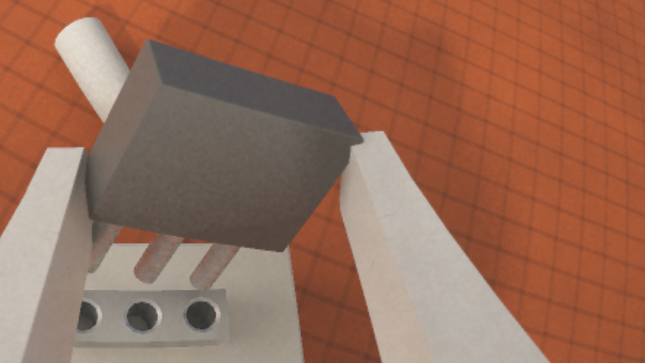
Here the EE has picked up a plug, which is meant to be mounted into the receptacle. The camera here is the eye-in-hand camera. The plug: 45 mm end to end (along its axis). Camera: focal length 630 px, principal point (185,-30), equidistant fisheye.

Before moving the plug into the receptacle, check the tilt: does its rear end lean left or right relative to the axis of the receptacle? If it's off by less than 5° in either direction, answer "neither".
right
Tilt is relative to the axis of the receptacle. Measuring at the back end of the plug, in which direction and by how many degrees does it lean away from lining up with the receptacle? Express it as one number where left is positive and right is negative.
-17°
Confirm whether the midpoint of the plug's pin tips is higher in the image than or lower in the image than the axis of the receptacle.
higher
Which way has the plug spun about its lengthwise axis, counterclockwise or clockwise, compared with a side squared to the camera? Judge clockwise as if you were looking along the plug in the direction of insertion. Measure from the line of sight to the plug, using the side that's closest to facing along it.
counterclockwise
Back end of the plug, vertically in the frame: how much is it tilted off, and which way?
26°, up
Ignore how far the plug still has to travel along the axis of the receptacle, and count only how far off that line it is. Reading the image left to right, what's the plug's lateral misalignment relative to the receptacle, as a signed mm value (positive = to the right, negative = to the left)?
-0.8 mm
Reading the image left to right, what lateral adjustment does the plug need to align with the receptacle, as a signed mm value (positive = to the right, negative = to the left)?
+0.8 mm
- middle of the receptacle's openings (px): (142,315)
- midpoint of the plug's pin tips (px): (144,274)
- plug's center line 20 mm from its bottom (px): (190,204)
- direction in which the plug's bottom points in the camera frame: [-0.43, 0.86, 0.29]
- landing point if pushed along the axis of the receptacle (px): (139,284)
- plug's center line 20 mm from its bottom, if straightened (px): (159,245)
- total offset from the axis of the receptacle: 6.7 mm
